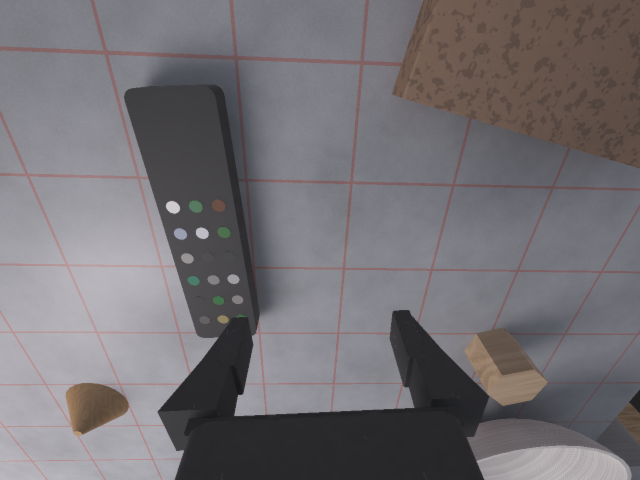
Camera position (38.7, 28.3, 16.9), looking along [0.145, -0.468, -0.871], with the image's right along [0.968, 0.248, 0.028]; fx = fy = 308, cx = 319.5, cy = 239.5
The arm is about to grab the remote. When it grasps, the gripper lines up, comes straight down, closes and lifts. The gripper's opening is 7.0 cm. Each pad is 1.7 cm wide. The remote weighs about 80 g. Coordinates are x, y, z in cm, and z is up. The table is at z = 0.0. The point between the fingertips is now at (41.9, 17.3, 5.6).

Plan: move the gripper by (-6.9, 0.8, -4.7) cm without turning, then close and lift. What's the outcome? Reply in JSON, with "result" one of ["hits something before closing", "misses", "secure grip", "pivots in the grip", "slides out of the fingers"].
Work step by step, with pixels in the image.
Open fingertips: (149, 243) and (268, 238)
Their height above the table: 0.9 cm
Way in: clear.
The fingers overlap it by 0.7 cm from their tips.
Width at the pads: 4.0 cm
Once gripped, the pads press on it head-on.
Weight: about 80 g
Center of mass: (208, 232), 0.5 cm horizontally from the middle of where it's gripped
The pads can hold that.
Answer: {"result": "secure grip"}

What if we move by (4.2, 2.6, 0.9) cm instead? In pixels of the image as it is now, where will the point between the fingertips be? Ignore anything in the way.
(424, 317)

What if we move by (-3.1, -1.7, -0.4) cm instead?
(255, 336)
